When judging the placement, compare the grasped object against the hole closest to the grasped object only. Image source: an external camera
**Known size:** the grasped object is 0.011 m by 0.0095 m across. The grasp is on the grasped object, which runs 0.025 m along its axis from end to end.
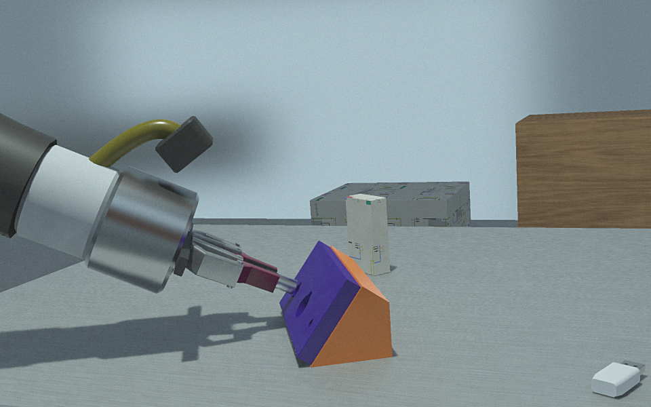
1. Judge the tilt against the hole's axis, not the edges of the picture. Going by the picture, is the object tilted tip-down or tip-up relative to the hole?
tip-up
